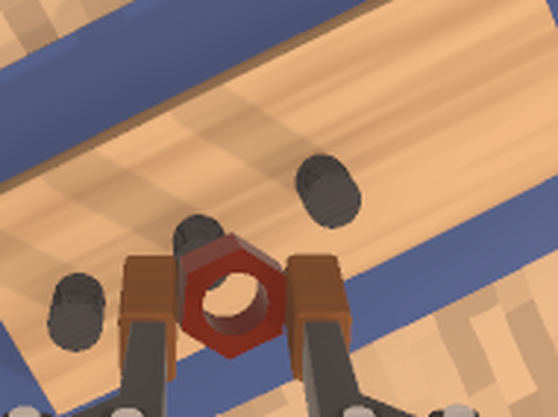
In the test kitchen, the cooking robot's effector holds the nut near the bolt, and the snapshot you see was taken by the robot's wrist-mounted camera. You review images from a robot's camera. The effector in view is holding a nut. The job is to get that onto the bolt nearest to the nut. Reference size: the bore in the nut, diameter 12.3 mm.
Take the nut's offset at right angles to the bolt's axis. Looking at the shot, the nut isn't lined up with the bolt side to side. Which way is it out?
Right
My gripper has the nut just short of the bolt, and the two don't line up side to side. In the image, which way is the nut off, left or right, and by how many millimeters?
Right, 4 mm
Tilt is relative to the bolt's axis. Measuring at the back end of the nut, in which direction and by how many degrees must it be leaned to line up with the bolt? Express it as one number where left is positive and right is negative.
+6°
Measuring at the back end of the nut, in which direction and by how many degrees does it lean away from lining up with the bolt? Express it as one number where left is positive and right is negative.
-6°
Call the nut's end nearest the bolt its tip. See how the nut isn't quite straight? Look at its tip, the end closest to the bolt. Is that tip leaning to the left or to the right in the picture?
Left
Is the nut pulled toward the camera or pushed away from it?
pulled
